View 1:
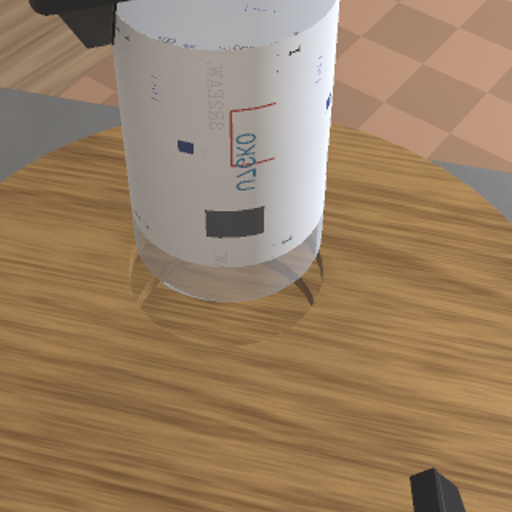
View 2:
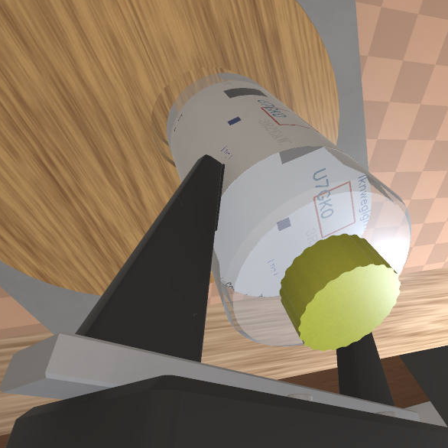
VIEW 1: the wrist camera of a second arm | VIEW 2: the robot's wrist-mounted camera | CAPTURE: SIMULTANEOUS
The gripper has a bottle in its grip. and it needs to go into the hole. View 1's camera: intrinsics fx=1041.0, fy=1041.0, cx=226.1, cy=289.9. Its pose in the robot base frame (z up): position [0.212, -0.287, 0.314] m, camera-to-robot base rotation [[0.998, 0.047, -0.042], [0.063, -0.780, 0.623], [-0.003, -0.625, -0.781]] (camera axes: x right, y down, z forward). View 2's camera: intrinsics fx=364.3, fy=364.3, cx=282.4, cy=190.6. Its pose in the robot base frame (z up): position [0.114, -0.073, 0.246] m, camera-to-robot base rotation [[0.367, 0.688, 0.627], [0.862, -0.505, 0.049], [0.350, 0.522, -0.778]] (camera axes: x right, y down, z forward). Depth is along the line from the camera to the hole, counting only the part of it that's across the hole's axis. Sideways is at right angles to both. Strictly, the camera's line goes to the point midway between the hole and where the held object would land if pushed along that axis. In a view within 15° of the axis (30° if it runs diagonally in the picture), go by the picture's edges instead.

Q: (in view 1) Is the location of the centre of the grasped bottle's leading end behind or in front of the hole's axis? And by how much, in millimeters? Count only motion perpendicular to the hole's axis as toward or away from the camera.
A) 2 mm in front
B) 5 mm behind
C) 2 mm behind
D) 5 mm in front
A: B
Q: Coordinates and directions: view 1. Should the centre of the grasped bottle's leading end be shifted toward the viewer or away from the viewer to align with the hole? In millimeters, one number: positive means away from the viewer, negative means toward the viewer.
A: -5
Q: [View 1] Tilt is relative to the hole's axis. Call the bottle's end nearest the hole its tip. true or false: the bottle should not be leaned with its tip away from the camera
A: false
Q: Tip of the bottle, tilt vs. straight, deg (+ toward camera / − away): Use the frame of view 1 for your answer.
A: 2°
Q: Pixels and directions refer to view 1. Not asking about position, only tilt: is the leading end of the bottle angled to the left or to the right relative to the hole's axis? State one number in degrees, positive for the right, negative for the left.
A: 1
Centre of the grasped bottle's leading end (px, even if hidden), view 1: (228, 235)
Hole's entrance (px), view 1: (225, 267)
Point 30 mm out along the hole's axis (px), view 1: (225, 201)
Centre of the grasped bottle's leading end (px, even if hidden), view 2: (223, 128)
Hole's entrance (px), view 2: (211, 125)
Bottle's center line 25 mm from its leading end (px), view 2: (237, 148)
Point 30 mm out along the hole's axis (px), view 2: (224, 150)
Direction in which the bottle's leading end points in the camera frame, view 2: [-0.38, -0.49, 0.78]
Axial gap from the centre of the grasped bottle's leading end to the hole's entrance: 10 mm
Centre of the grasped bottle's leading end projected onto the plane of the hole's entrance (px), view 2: (219, 121)
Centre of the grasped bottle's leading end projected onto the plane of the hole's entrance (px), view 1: (228, 255)
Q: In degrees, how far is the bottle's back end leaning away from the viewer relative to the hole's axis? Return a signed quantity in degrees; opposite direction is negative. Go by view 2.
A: -1
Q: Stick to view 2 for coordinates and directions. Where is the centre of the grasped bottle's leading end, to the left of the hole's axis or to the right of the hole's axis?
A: Right
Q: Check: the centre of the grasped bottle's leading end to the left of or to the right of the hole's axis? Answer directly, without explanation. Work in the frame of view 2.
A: Right
